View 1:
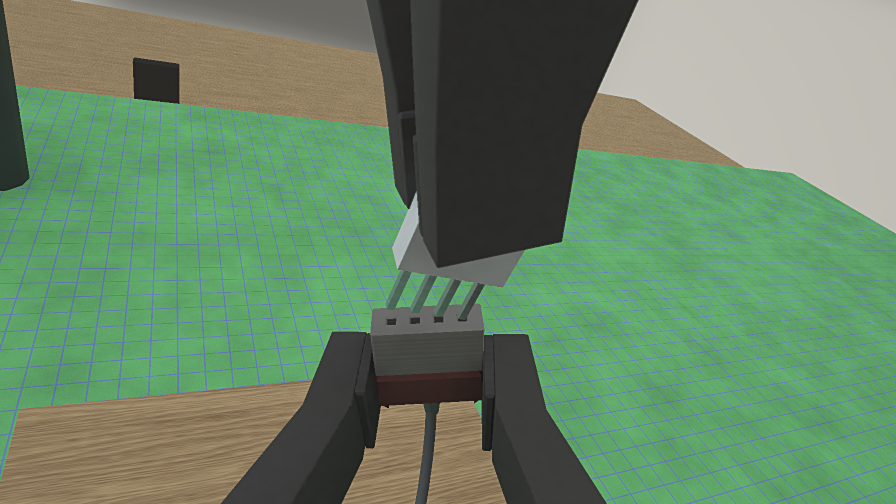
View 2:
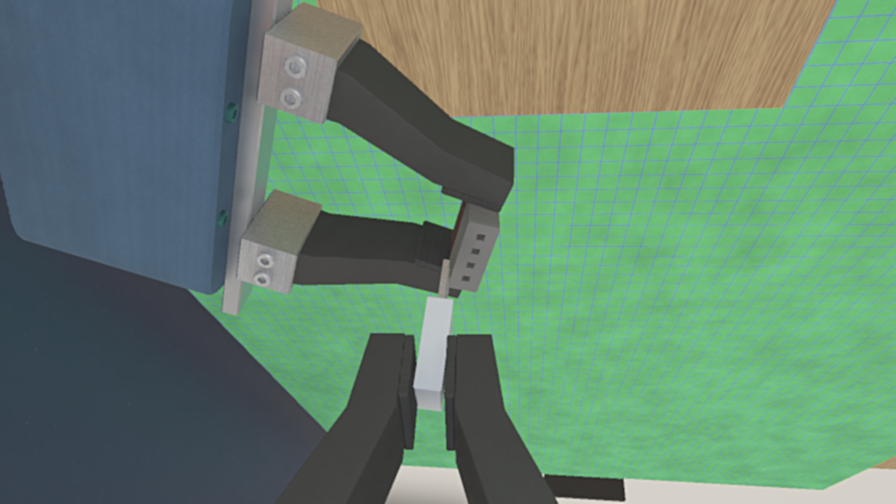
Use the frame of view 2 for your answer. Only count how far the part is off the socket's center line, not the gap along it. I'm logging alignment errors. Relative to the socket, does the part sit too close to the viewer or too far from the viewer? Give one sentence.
It sits too close to the viewer.
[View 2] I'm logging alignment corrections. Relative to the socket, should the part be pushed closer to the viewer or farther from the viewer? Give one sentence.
It should be pushed farther from the viewer.
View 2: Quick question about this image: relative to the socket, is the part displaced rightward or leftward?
It's displaced leftward.
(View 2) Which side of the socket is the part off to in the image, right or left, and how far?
Left, 7.0 mm
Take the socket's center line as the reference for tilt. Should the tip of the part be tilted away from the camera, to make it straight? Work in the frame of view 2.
Yes
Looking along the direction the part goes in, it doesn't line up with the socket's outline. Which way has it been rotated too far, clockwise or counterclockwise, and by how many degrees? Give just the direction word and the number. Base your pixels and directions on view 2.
counterclockwise 11
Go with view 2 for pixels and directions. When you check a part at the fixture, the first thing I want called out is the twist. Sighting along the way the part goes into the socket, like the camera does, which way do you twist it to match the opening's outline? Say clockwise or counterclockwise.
clockwise
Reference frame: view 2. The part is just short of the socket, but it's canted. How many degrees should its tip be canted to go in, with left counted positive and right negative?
+5°
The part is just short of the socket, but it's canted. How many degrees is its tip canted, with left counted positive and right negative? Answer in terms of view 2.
-5°
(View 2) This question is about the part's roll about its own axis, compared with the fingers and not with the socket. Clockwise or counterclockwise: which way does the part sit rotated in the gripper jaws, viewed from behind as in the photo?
Clockwise
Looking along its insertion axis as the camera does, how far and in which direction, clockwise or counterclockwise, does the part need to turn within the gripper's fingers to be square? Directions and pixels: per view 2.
It needs to turn 2° counterclockwise in the fingers.
